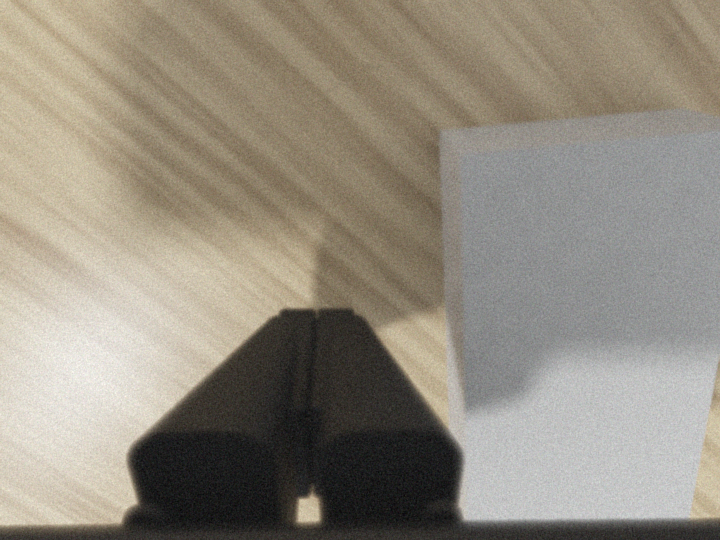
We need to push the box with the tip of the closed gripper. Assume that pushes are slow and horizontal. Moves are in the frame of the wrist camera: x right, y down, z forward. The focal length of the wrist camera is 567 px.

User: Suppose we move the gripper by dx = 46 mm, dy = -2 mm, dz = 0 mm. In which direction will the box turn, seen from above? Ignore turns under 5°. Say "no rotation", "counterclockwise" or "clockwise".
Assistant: no rotation

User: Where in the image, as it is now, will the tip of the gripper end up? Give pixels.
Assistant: (547, 341)

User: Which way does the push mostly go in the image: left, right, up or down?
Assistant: right

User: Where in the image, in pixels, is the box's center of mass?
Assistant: (569, 336)

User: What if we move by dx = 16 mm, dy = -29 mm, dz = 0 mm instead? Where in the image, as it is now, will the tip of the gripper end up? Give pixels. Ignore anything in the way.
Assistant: (398, 204)

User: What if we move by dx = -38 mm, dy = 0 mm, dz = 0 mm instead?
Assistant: (132, 349)
